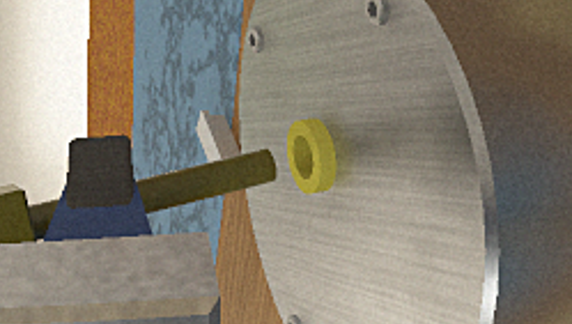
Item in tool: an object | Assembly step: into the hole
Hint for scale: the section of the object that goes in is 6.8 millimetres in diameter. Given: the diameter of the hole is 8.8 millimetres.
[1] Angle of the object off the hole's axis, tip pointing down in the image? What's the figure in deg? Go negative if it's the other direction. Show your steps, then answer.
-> Tip at x=269, y=165
50 mm back along its center line: x=26, y=224
If it were straight, that would be at x=23, y=208
The difference has a component of 16.3 px down in the image
At about 5.33 px/mm, that's 16.3 / 5.33 = 3.1 mm
Its rear end leans asin(3.1 / 50) = 4° that way, so its tip points up in the image
Final answer: -4

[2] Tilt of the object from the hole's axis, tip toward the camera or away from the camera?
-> toward

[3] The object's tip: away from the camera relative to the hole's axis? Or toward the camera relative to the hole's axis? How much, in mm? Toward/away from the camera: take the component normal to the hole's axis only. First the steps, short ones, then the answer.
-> Tip at x=269, y=165, hole at x=302, y=157
Gap along the axis ≈ 6.2 mm
Pushed straight in, it lands at x=297, y=160
Its miss has a component of 6.1 px away from the camera
Scale that way ≈ 2.08 px/mm
Offset = 6.1 / 2.08 = 2.9 mm
Final answer: away, 2.9 mm

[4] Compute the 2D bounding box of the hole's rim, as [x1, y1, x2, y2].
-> [293, 135, 313, 179]

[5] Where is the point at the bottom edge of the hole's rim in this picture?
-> x=306, y=179

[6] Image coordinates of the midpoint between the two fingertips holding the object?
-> x=104, y=196
